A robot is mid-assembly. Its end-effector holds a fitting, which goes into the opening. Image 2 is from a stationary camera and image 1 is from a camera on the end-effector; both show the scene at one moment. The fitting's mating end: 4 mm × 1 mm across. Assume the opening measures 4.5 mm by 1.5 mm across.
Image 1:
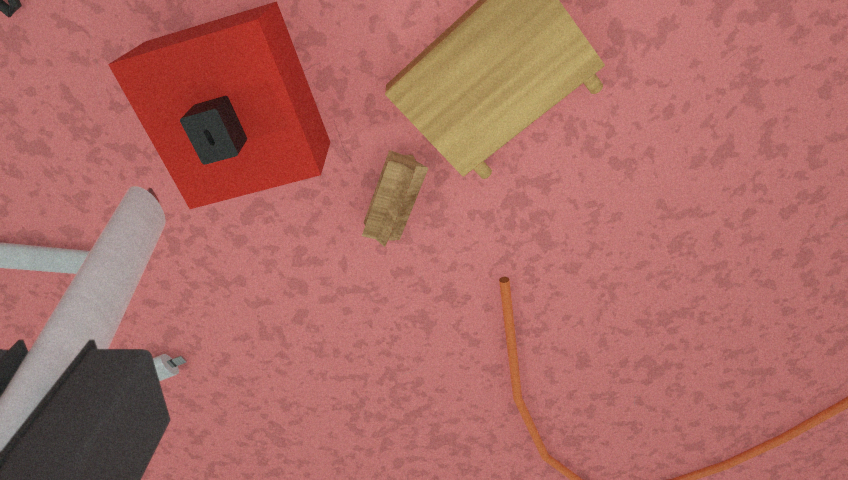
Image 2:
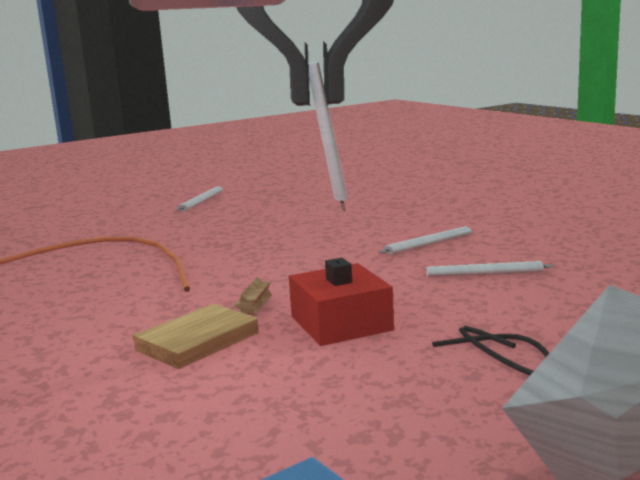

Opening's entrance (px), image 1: (209, 137)
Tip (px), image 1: (153, 195)
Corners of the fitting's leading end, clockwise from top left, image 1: (146, 188), (151, 186), (160, 201), (156, 203)
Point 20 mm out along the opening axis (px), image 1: (183, 171)
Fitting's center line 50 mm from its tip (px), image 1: (75, 341)
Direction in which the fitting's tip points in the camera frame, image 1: [-0.18, -0.49, 0.86]
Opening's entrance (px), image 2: (338, 262)
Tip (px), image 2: (343, 210)
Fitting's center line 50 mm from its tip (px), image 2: (323, 116)
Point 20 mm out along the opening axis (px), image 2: (336, 225)
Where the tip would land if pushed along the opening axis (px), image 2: (346, 260)
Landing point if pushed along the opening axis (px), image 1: (193, 146)
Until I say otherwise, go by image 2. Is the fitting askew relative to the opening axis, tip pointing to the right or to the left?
Right
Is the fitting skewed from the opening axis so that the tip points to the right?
Yes
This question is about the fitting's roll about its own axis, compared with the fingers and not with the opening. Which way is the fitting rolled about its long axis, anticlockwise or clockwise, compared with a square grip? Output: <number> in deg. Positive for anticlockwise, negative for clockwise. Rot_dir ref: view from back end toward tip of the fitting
16.6
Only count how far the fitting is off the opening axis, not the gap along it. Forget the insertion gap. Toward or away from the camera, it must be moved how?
Toward the camera
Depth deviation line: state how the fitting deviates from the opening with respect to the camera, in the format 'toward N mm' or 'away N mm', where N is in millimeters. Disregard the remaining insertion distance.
away 2.8 mm
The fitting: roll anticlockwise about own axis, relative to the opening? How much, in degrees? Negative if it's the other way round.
1.0
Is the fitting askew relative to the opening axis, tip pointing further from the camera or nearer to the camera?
Further
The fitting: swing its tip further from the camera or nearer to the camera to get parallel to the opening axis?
Nearer
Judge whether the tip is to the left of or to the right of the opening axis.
Right
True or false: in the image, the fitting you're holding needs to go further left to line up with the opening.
True
